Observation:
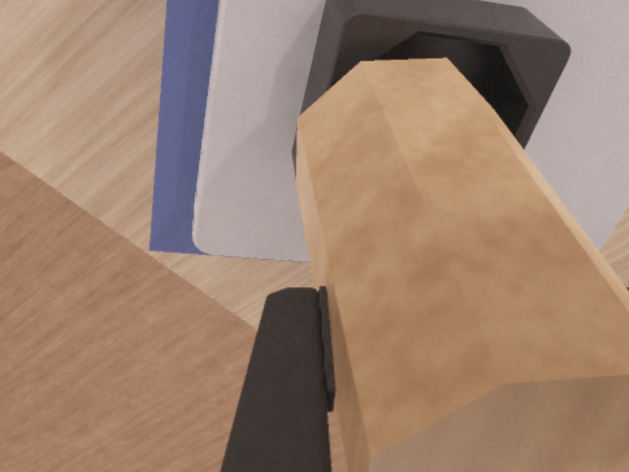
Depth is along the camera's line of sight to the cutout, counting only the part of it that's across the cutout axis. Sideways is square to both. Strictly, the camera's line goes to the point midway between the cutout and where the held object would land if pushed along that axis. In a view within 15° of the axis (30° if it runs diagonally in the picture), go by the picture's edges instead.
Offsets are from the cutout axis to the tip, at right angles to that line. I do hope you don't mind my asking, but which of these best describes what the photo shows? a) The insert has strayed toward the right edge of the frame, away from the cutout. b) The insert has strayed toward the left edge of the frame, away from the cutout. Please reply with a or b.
b

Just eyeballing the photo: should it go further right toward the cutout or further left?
It should go further right.

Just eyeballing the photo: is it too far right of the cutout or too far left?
It's too far left.
